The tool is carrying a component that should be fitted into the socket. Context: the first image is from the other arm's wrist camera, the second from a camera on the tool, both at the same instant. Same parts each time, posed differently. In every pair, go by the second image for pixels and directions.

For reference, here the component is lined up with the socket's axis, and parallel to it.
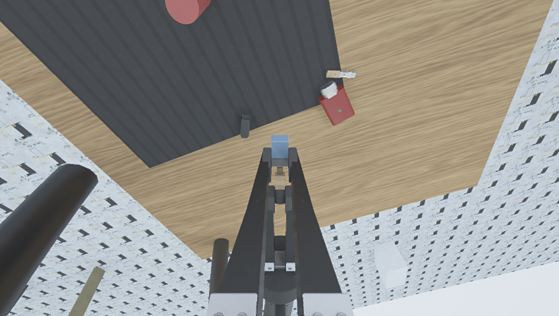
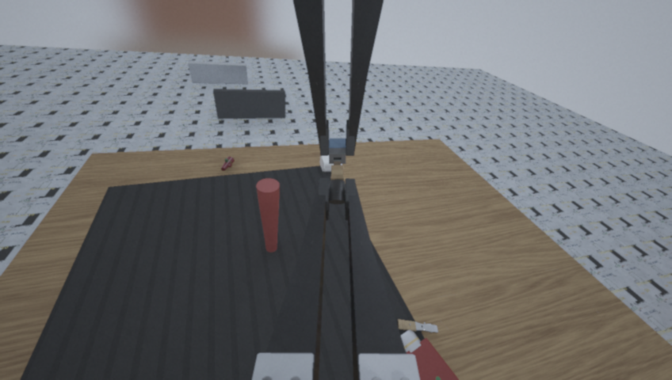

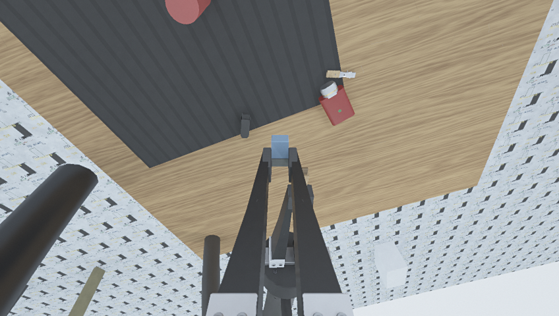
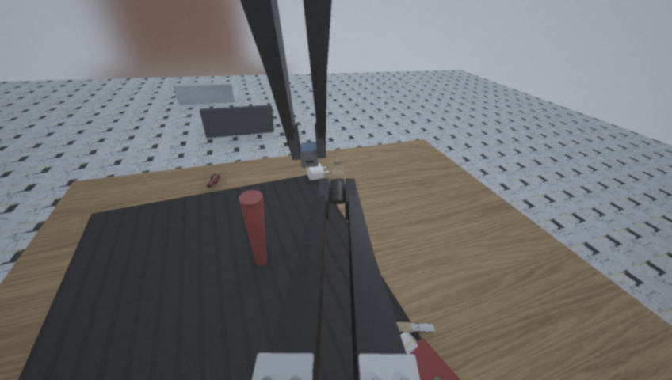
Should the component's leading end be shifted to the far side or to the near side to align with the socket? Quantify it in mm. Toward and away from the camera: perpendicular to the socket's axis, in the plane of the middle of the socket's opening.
far side, 2 mm
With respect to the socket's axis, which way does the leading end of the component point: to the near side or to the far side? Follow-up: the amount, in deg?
near side, 2.2 deg
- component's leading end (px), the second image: (337, 162)
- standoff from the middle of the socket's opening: 4 mm

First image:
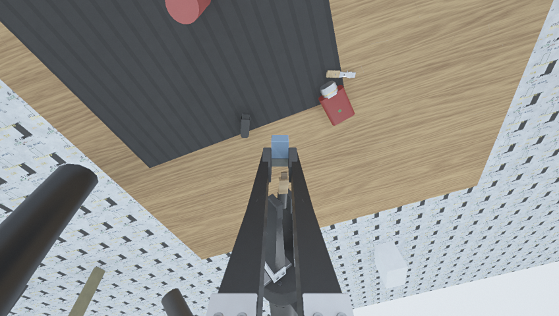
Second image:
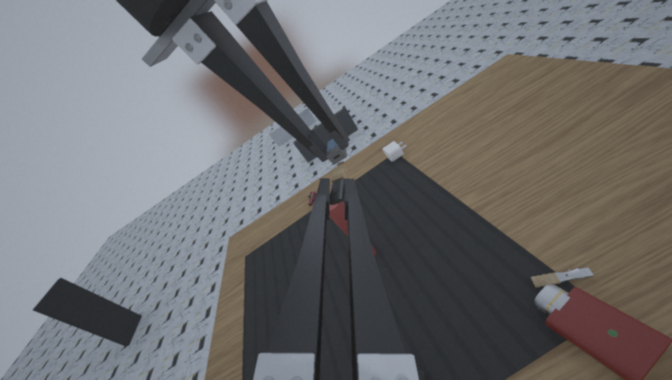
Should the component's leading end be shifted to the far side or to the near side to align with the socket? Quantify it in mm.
far side, 2 mm
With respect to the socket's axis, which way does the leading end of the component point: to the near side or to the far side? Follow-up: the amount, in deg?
far side, 0.4 deg
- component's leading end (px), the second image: (340, 162)
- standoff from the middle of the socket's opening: 10 mm

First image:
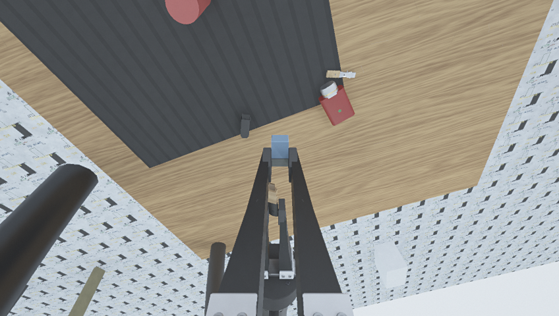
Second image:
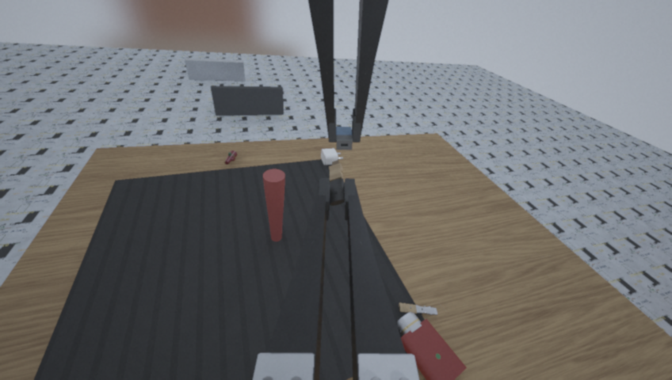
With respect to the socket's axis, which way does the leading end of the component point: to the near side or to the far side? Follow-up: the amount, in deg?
near side, 1.1 deg
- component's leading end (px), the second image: (335, 161)
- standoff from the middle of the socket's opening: 23 mm

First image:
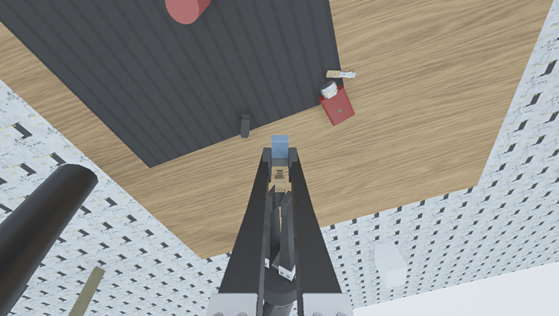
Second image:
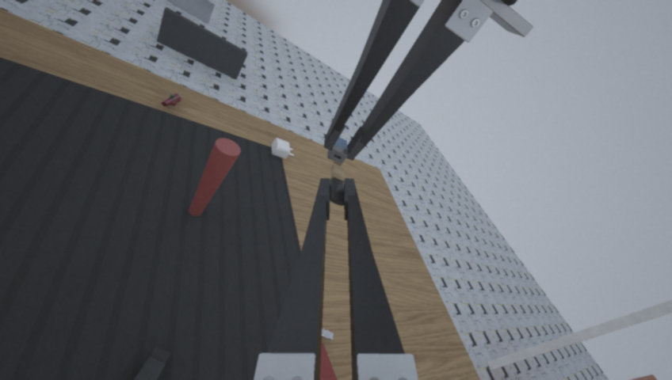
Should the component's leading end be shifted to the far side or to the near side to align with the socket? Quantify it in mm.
0 mm
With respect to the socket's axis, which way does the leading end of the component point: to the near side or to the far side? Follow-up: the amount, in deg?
0.0 deg
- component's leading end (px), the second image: (337, 162)
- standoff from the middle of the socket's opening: 8 mm

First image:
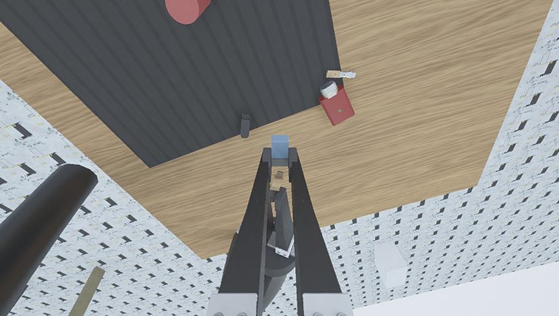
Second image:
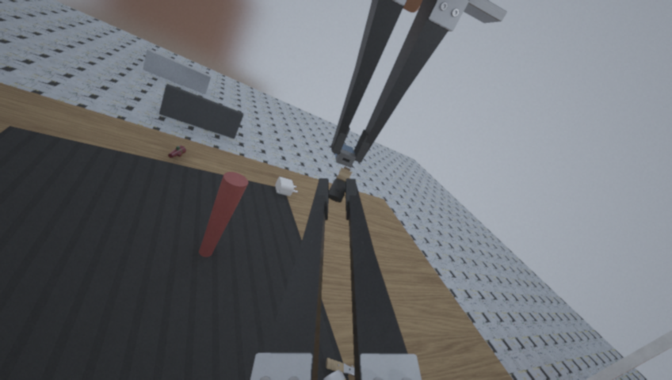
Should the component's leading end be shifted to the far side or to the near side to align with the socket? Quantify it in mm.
near side, 2 mm
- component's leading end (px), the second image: (347, 168)
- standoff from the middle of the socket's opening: 11 mm
